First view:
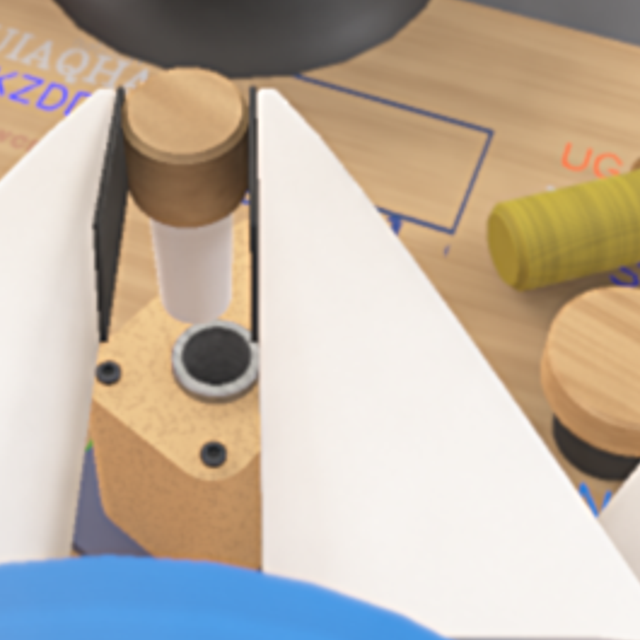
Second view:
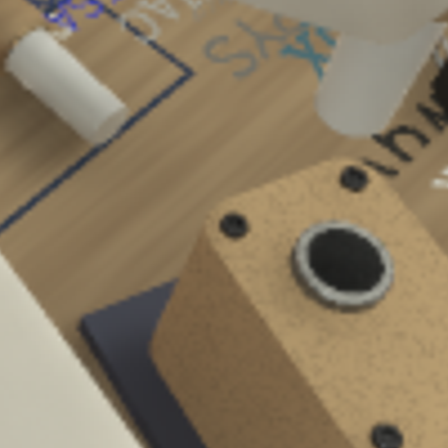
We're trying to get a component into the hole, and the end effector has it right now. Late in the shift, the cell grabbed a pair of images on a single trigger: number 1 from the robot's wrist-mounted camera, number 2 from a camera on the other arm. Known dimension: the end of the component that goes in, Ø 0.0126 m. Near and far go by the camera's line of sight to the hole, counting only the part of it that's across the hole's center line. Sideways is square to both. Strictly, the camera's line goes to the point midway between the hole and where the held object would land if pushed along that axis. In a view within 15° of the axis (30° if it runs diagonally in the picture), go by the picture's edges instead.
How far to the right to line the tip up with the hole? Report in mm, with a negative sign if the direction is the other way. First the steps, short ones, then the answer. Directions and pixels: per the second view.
Tip at (351, 107), hole at (345, 260)
Gap along the axis ≈ 34.0 mm
Pushed straight in, it lands at (286, 225)
Its miss has a component of 68.6 px to the left
Scale that way ≈ 6.12 px/mm
Offset = 68.6 / 6.12 = 11.2 mm
Answer: 11.2
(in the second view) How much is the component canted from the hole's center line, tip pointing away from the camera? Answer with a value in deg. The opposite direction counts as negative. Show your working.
If it were straight, the component would be seen about 43° from end-on
It's seen about 43° from end-on
Its back end leans 43 - 43 = 0°
Answer: 0
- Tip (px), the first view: (196, 294)
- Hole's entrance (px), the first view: (216, 355)
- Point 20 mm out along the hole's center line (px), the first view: (214, 291)
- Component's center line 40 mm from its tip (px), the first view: (186, 131)
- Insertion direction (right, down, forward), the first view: [0.00, 0.67, 0.74]
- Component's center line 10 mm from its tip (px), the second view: (372, 65)
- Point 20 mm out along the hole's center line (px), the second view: (386, 196)
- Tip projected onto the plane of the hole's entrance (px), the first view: (200, 407)
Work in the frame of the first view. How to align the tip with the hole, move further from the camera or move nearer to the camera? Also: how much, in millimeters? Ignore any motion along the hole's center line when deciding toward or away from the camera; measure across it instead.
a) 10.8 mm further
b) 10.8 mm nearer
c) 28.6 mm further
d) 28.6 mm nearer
a
